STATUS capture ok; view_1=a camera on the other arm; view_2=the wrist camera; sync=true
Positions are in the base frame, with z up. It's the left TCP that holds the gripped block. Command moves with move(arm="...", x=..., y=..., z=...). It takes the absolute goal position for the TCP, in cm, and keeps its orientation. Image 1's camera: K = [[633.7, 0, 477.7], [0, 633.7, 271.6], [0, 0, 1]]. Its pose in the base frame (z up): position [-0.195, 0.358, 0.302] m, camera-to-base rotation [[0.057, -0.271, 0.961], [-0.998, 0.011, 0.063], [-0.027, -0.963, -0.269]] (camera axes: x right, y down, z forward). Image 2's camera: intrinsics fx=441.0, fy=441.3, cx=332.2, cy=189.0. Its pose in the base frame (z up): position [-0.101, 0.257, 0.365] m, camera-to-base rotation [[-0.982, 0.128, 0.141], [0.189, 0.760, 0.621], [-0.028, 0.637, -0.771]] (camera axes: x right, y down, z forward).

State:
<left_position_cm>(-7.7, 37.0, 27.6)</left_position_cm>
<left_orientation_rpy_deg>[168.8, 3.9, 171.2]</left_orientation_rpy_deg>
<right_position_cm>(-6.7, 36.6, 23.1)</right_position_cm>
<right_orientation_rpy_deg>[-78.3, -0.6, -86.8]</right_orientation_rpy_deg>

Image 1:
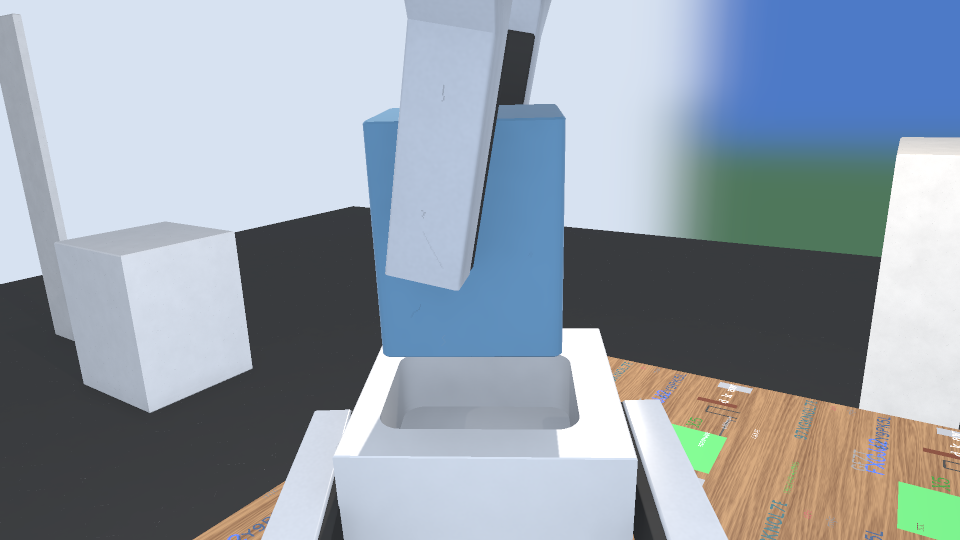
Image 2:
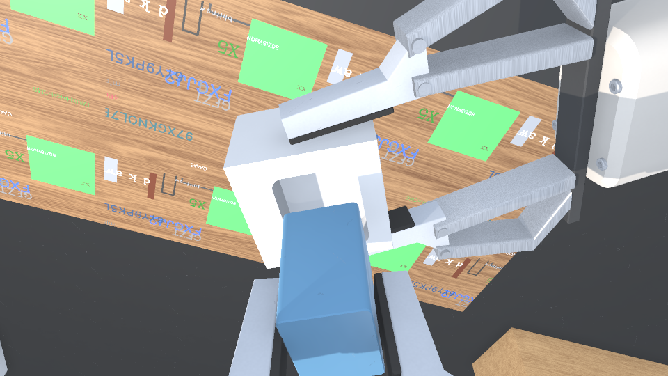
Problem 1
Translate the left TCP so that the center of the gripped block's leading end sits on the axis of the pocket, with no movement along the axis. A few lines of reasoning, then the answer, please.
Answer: Now at (-7.7, 37.0, 27.6)
Move by (0.2, -0.1, 0.0)
x: -7.7 + 0.2 = -7.5
y: 37.0 - 0.1 = 36.9
z: 27.6 + 0.0 = 27.6
Final answer: move(arm="left", x=-7.5, y=36.9, z=27.6)
